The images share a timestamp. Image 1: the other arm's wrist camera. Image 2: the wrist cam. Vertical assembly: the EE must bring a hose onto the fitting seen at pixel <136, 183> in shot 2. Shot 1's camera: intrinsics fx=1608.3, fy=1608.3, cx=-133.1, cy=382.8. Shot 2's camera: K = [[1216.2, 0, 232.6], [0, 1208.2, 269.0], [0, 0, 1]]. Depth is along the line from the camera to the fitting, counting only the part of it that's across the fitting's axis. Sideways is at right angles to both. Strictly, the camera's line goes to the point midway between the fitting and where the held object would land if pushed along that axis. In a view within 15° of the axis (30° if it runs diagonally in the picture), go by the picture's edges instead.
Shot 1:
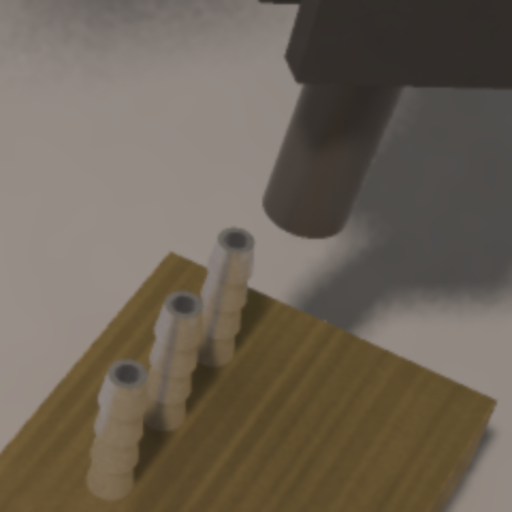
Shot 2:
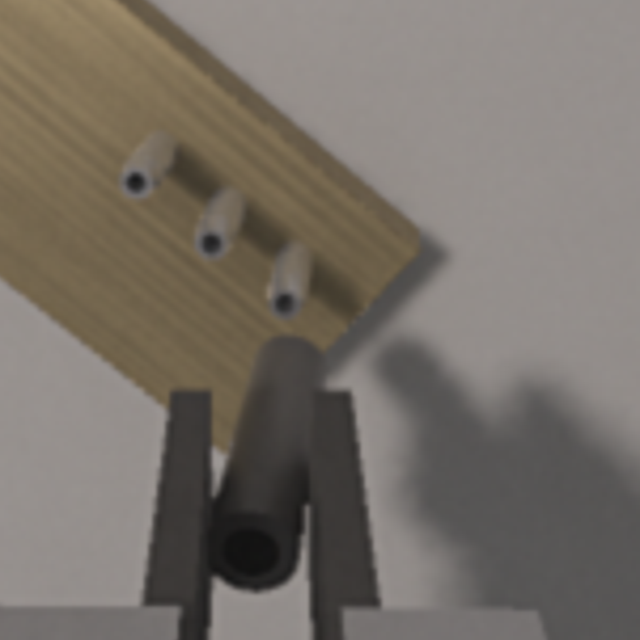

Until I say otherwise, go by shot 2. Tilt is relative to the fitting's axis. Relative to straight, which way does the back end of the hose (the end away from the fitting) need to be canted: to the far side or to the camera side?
Camera side

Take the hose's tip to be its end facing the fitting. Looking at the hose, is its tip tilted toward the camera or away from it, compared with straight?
toward

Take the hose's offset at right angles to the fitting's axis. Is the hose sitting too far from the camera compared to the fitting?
Yes
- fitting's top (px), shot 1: (127, 373)
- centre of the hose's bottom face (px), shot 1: (304, 210)
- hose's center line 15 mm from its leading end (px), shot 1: (347, 99)
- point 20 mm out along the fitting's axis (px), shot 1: (152, 225)
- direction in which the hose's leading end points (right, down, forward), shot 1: [-0.07, 0.64, 0.77]
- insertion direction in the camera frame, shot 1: [0.01, 0.65, 0.76]
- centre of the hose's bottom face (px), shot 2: (289, 367)
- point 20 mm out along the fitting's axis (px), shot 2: (98, 232)
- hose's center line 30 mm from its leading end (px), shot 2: (259, 513)
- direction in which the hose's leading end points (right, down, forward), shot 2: [0.14, -0.39, 0.91]
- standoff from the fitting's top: 3.0 mm
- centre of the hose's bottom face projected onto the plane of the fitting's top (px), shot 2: (291, 358)
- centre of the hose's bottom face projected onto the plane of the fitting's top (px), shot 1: (299, 230)
